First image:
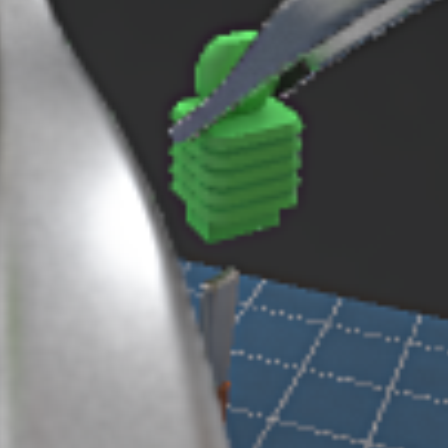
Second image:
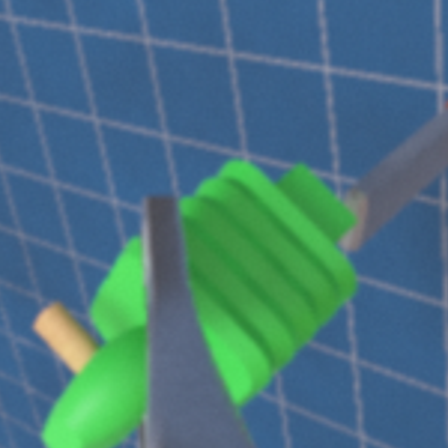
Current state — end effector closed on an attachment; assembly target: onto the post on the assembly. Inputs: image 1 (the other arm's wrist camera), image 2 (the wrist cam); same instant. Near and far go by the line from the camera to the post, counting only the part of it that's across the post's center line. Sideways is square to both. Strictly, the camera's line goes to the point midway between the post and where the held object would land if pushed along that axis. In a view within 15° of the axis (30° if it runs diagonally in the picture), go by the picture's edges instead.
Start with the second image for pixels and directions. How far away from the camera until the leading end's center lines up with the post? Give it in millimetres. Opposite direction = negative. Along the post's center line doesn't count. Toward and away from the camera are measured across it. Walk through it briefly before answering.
The second image: leading end at (301, 222), post at (348, 223)
The first image: leading end at (232, 223), post at (221, 275)
Let g be the gap along the axis, d the offset away from the second image's camera, and s the offset downward in the second image
s ≈ -5.5 mm
In the second image it looks 5.7 mm out along the axis: 0.72 g + 0.69 d + 0.02 s = 5.7
In the first image it looks 14.7 mm out along the axis: 0.87 g - 0.23 d - 0.44 s = 14.7
Solving: g = 12.8 mm, d = -4.9 mm
So: 4.9

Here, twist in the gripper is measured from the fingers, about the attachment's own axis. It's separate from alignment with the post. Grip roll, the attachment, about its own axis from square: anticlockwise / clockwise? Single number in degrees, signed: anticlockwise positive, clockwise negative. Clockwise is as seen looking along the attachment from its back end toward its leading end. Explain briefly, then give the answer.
Across its leading end, its midline runs from (273, 194) to (329, 250)
Square in the fingers, that would run from (269, 204) to (334, 240)
So it's rolled about 25° clockwise
So: -25

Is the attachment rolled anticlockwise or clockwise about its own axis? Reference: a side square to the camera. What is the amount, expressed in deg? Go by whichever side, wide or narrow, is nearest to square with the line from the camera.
3 degrees anticlockwise

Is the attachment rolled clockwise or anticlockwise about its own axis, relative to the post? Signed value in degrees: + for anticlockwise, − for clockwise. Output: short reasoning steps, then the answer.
Across its leading end, its midline runs from (273, 194) to (329, 250)
Matched to the post, that would run from (269, 204) to (334, 240)
So it's rolled about 25° clockwise
So: -25

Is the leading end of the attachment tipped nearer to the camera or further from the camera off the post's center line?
Nearer

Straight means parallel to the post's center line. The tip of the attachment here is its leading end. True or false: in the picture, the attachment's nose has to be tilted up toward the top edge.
False
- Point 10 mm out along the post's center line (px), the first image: (223, 244)
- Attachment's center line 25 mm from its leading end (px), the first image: (235, 143)
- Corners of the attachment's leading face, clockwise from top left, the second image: (301, 160), (360, 219), (301, 278), (248, 224)
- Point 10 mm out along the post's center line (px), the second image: (316, 251)
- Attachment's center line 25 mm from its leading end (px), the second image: (205, 309)
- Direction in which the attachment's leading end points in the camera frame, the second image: [0.64, -0.53, 0.56]
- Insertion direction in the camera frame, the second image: [0.63, -0.47, 0.62]
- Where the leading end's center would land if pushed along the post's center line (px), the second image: (343, 187)
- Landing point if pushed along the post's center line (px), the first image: (229, 263)
